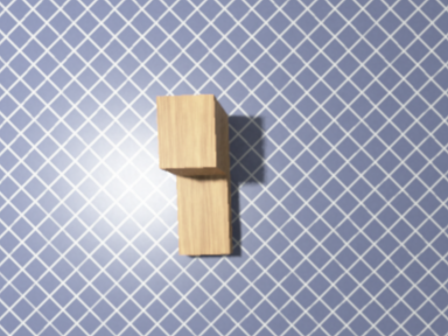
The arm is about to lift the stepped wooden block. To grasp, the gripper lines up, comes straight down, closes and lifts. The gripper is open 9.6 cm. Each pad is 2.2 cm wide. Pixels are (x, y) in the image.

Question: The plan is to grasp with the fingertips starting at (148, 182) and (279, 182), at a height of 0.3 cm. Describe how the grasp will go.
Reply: It's held firmly, and lifts cleanly.
